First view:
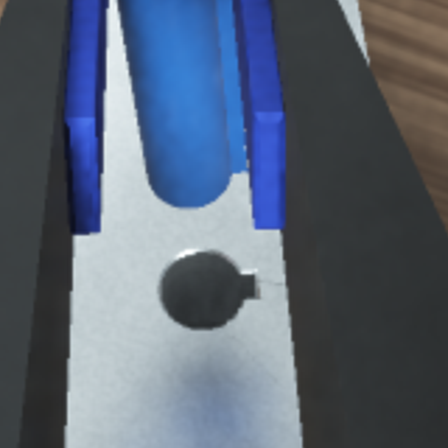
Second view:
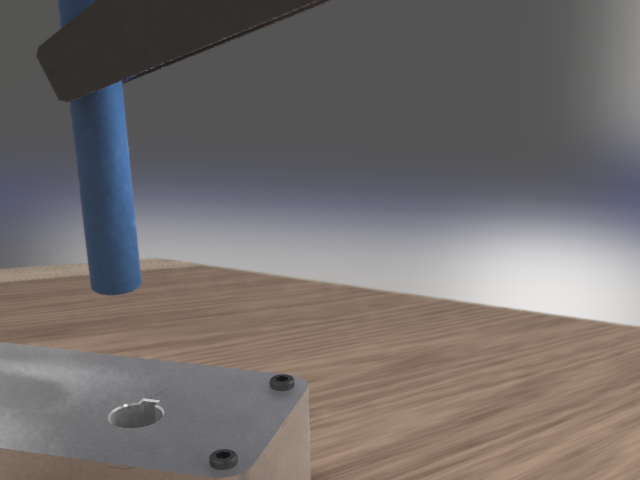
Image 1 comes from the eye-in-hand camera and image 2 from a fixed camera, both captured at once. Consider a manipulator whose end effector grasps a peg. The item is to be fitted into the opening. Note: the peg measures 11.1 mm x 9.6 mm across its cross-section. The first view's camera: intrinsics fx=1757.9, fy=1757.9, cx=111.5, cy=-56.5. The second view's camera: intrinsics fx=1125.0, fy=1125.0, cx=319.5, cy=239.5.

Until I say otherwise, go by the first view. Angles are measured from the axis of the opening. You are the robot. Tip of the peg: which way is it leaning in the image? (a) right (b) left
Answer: a
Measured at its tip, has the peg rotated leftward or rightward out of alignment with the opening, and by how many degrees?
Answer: Rightward, 3°
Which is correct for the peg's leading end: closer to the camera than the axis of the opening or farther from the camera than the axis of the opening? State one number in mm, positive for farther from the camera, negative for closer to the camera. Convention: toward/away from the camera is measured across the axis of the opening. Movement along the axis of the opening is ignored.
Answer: 1
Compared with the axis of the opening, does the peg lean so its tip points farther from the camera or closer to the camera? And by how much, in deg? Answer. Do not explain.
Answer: 0°
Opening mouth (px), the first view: (202, 289)
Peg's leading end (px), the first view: (189, 172)
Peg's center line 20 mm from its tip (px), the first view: (177, 78)
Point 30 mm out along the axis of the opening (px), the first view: (199, 171)
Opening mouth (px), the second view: (136, 414)
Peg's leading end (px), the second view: (116, 286)
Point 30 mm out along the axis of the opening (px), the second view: (124, 272)
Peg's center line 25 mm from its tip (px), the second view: (102, 159)
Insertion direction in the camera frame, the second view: [0.02, 0.95, 0.31]
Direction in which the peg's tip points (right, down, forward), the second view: [0.04, 0.93, 0.36]
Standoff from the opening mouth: 27 mm
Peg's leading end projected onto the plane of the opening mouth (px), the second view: (127, 416)
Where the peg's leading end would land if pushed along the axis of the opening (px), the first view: (193, 278)
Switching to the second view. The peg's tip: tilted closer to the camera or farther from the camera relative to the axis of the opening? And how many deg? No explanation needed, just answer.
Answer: 2° farther
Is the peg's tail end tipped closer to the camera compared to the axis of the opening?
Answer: Yes
